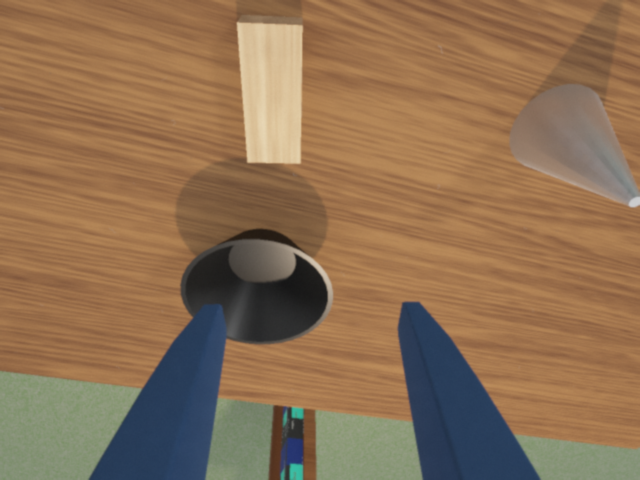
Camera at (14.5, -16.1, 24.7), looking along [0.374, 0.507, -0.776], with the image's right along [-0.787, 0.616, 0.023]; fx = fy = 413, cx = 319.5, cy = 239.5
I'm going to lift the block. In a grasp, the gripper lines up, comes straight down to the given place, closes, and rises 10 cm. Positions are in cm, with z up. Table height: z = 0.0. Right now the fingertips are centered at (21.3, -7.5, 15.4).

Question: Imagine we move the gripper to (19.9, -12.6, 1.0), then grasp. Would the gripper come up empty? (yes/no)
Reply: no
